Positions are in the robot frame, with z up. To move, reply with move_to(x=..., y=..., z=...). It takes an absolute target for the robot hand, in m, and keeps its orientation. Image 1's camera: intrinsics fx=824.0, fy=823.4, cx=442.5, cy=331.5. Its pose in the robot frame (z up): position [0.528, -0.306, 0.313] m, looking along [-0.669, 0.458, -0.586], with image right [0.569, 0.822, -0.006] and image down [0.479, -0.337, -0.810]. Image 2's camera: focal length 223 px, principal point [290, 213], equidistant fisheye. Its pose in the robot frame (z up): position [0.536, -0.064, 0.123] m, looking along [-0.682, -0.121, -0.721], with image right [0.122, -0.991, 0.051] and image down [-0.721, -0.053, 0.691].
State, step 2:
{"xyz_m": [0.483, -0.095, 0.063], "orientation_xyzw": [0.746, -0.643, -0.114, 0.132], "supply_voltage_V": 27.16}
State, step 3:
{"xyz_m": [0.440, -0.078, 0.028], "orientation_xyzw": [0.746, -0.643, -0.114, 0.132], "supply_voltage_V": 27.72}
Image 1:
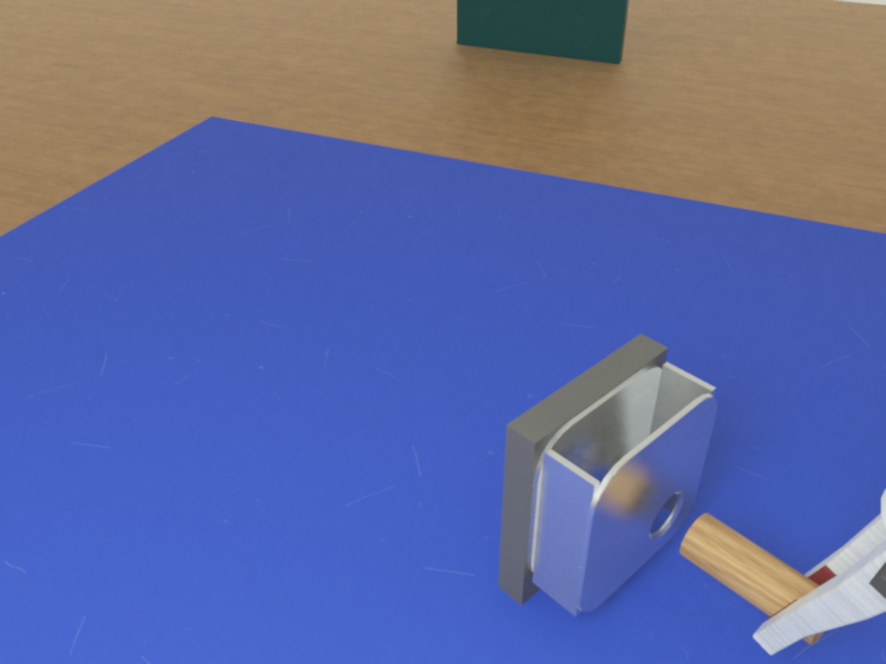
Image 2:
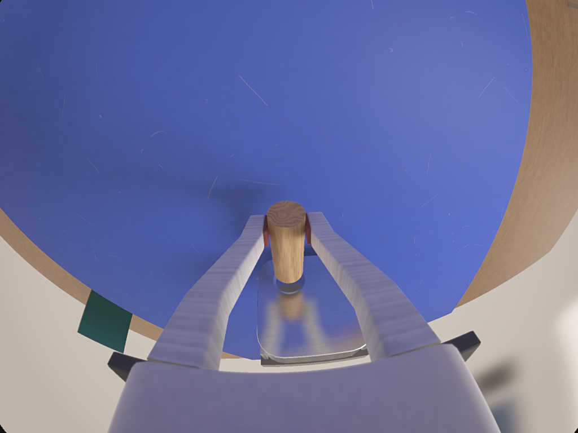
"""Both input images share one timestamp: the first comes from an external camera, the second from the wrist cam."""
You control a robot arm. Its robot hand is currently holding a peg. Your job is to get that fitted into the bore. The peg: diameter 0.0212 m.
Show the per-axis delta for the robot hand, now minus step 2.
[-0.043, 0.017, -0.035]
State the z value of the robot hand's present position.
0.028 m
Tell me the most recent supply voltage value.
27.72 V
